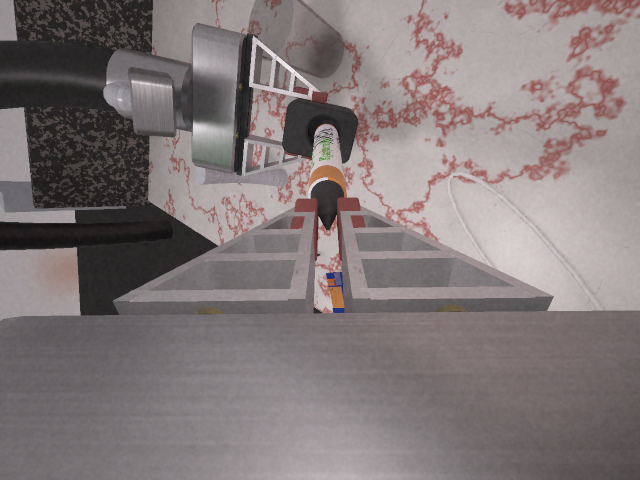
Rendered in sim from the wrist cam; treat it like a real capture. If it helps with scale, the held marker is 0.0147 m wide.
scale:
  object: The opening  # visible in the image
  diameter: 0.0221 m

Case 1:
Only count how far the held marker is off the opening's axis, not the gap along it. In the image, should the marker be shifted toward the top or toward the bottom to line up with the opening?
Toward the bottom

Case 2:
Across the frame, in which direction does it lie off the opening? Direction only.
right

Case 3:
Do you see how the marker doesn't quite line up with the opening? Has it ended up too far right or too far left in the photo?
It's ended up too far right.

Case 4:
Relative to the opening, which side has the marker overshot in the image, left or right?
Right

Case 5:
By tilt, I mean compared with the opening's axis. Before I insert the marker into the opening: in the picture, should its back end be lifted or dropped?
Lifted

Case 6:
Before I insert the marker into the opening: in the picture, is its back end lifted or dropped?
Dropped
